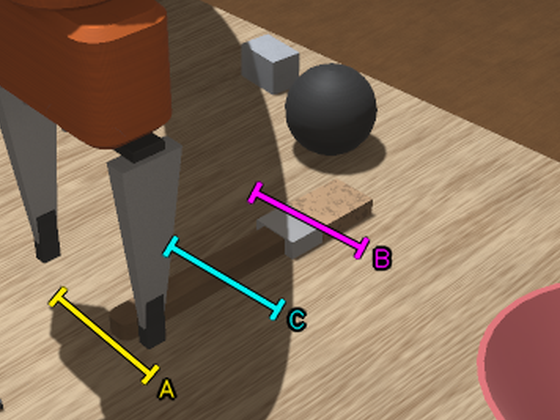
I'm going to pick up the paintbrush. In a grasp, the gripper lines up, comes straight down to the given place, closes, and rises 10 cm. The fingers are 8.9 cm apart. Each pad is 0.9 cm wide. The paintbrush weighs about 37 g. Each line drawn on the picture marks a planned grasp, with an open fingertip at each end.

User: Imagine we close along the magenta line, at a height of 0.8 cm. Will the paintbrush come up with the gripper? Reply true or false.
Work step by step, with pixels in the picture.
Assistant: Open fingertips: (255, 192) and (361, 248)
Way in: clear.
The fingers overlap it by 0.5 cm from their tips.
Width at the pads: 3.3 cm
Once gripped, the pads press on it head-on.
Weight: about 37 g
Center of mass: (259, 248), 4.0 cm horizontally from the middle of where it's gripped
The pads can hold that.
Answer: true
